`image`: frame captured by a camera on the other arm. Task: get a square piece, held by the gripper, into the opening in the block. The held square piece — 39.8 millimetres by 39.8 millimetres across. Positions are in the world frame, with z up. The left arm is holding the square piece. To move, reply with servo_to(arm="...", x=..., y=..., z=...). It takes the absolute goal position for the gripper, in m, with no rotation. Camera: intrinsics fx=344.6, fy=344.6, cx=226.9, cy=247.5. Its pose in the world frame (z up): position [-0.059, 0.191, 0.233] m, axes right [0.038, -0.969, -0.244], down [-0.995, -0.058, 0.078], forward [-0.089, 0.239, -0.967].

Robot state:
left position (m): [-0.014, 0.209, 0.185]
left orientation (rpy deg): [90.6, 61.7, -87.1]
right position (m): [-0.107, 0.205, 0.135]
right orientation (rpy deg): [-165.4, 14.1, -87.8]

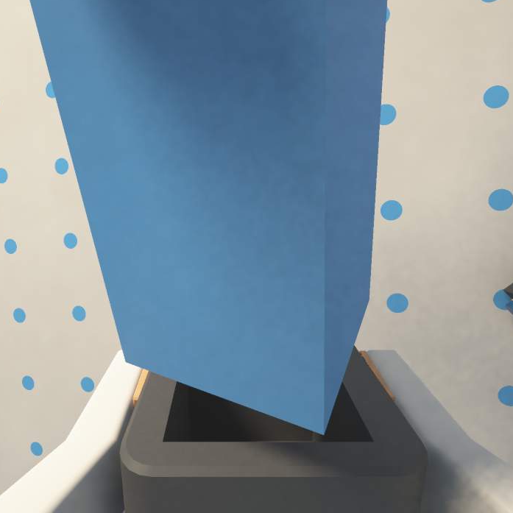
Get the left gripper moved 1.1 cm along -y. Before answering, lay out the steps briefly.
Now at [-0.014, 0.209, 0.185]
Move by [0.000, -0.011, 0.000]
x: -0.014 + 0.000 = -0.014
y: 0.209 - 0.011 = 0.198
z: 0.185 + 0.000 = 0.185
=> servo_to(arm="left", x=-0.014, y=0.198, z=0.185)
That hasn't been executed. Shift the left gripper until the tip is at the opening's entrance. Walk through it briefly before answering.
Now at [-0.014, 0.209, 0.185]
Move by [-0.014, 0.000, -0.008]
x: -0.014 - 0.014 = -0.028
y: 0.209 + 0.000 = 0.209
z: 0.185 - 0.008 = 0.177
=> servo_to(arm="left", x=-0.028, y=0.209, z=0.177)
